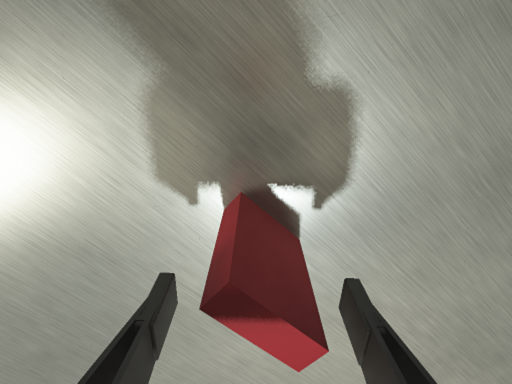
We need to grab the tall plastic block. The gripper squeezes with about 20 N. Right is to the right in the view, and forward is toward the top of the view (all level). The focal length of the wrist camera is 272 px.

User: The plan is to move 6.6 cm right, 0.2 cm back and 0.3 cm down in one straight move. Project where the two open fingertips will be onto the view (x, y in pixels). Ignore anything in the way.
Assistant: (321, 287) and (480, 292)

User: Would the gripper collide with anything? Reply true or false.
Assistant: true
